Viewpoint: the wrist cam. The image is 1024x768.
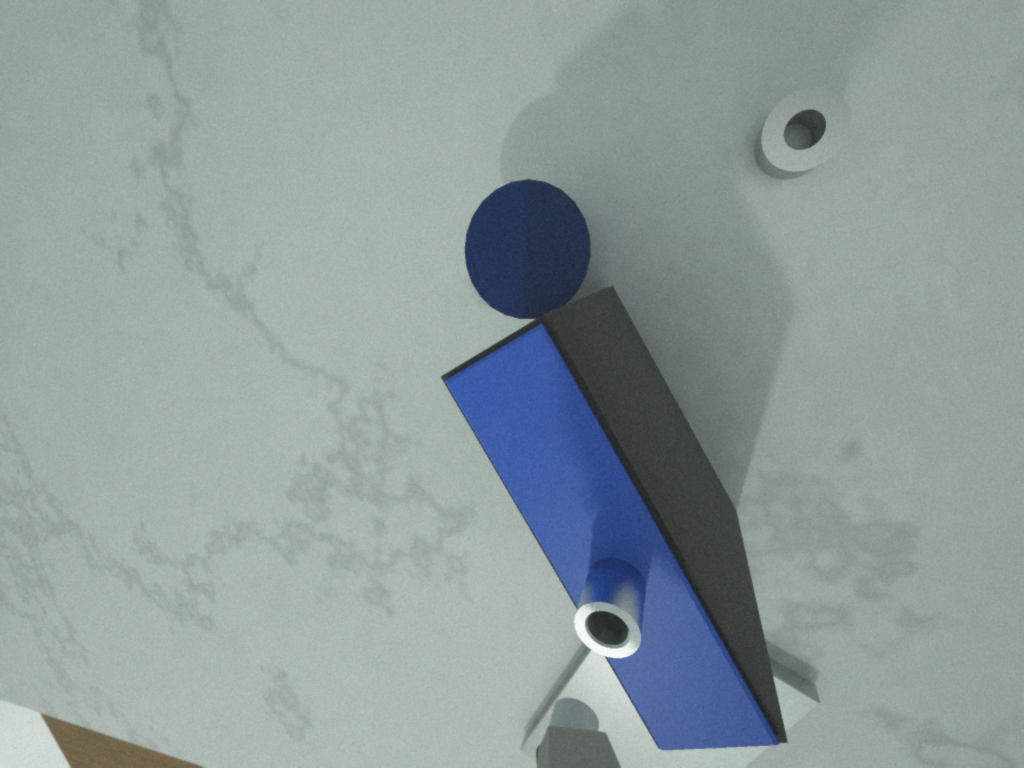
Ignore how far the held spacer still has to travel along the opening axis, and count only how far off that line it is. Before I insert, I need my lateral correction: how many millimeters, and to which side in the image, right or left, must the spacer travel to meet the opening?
2.0 mm, right

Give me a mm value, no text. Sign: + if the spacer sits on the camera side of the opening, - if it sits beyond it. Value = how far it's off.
-2.4

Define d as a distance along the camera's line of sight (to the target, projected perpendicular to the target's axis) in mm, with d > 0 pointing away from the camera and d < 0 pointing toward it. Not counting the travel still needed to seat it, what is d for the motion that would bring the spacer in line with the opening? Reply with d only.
-2.4

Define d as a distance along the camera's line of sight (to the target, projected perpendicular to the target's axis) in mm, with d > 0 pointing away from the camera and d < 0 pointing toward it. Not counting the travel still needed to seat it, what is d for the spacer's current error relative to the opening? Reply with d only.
2.4
